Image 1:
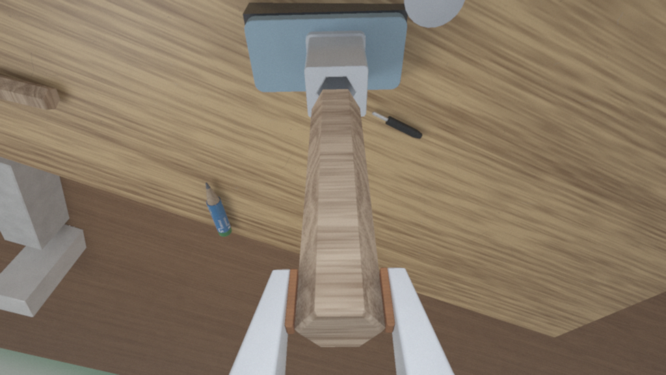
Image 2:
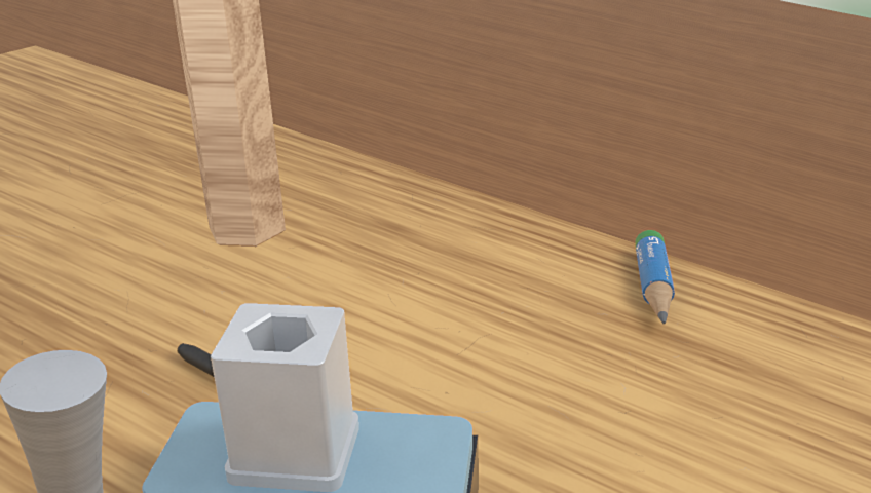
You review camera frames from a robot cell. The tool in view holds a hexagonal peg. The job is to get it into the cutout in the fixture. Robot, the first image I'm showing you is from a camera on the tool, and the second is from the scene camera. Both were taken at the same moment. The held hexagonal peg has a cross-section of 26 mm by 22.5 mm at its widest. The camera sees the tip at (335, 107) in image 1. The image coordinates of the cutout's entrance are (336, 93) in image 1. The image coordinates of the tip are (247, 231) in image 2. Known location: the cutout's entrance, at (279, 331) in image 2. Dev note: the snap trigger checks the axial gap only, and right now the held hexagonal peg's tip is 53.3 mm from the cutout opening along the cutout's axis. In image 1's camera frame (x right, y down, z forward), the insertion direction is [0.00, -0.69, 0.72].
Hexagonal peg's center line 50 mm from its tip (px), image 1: (336, 168)
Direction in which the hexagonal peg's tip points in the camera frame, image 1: [0.00, -0.69, 0.72]
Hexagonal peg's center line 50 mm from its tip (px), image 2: (227, 85)
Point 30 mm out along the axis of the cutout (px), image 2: (270, 262)
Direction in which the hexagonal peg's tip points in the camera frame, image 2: [0.03, 0.88, 0.47]
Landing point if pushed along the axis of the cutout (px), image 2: (266, 364)
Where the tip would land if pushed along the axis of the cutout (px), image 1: (335, 64)
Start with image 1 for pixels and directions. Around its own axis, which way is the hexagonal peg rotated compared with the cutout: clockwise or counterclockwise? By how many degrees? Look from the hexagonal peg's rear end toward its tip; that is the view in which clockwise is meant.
0 deg
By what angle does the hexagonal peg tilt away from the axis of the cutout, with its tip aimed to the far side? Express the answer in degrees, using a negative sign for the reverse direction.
0
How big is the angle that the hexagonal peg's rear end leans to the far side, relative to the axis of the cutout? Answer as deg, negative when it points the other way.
0
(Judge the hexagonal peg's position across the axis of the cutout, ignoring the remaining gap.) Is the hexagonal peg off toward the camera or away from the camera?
toward the camera
